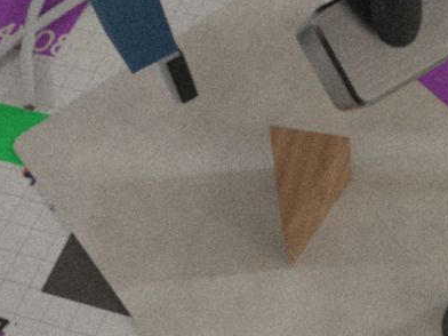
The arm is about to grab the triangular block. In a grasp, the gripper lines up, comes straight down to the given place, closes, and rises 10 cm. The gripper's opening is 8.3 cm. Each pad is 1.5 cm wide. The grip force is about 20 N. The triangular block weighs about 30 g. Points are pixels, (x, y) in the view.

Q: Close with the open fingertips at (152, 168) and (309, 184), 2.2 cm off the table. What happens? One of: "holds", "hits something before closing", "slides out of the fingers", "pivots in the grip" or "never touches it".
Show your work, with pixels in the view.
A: Way in: a finger hits the triangular block at (323, 150).
Answer: hits something before closing
